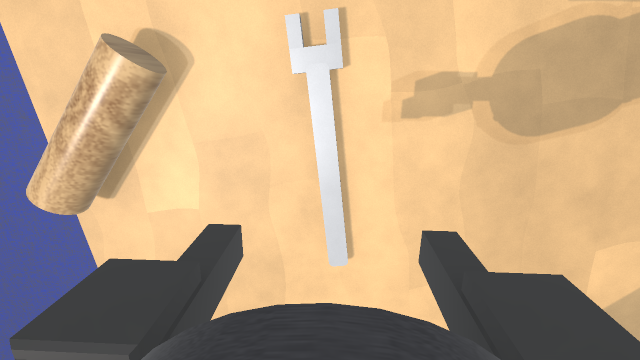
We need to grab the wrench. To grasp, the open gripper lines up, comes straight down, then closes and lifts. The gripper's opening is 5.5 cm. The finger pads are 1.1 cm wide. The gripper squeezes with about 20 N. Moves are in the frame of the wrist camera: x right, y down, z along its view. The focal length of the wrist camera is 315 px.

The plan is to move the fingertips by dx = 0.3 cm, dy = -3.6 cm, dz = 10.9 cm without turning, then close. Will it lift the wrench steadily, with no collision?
No.

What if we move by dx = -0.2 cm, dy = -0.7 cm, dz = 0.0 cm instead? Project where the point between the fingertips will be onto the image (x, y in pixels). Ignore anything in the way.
(322, 217)

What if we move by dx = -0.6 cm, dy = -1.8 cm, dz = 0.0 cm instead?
(312, 184)

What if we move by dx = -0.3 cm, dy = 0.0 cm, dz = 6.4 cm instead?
(320, 217)

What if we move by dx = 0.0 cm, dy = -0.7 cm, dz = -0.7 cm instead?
(331, 223)

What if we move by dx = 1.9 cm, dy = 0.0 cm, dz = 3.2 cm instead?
(372, 226)

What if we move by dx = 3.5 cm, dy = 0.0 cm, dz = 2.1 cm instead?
(420, 230)

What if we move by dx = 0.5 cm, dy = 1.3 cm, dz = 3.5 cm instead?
(339, 257)

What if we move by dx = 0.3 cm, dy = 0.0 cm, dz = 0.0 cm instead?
(339, 241)
